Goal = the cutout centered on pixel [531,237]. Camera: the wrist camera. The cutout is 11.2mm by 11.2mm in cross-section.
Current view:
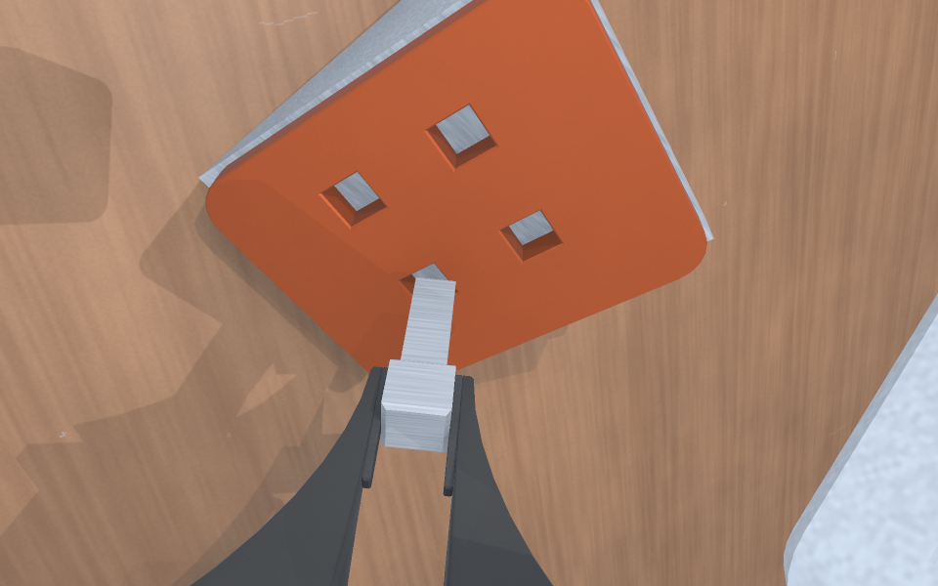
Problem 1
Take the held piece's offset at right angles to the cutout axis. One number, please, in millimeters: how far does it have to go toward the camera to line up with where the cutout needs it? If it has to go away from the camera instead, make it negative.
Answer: +12.9 mm
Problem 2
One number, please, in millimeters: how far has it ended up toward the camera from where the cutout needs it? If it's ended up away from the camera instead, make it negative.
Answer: -12.9 mm
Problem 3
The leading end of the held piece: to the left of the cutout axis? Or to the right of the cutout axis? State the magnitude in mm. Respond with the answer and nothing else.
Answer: Left, 23.1 mm
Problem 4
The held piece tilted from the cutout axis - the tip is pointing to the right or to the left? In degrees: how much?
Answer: 0°
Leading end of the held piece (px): [434, 294]
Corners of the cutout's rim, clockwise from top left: [499, 231], [540, 211], [562, 244], [522, 262]
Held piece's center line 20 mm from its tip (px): [426, 351]
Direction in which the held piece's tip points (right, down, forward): [0.05, -0.64, 0.76]
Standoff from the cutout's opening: 8.7 mm
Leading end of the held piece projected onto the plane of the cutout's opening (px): [438, 272]
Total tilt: 0°
